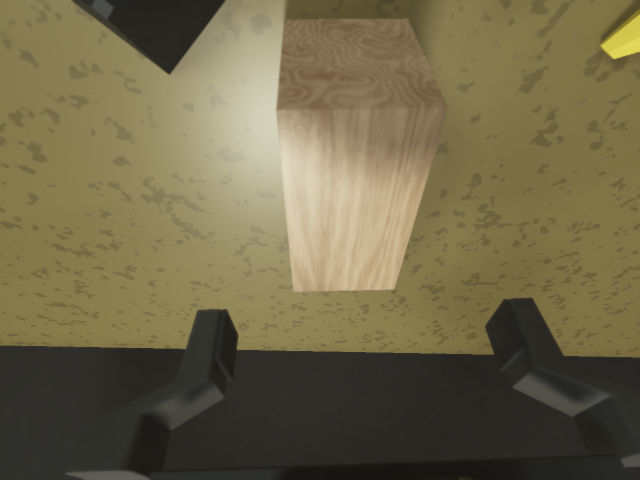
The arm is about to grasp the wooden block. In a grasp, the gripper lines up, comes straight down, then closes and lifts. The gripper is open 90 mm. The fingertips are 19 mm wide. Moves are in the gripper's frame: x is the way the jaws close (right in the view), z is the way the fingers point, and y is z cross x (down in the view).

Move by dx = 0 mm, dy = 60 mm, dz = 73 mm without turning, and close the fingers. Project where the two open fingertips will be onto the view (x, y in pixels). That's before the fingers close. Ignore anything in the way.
[269, 257] and [420, 251]

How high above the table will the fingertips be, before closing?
37 mm

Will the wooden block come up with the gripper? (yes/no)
no

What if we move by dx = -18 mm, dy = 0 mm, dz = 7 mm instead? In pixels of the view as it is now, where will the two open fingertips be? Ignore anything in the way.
[186, 305] and [436, 296]

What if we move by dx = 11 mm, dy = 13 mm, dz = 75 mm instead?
[279, 196] and [459, 190]

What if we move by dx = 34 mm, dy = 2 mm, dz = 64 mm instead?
[325, 194] and [520, 187]

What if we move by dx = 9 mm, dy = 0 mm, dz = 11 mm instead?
[261, 294] and [507, 285]
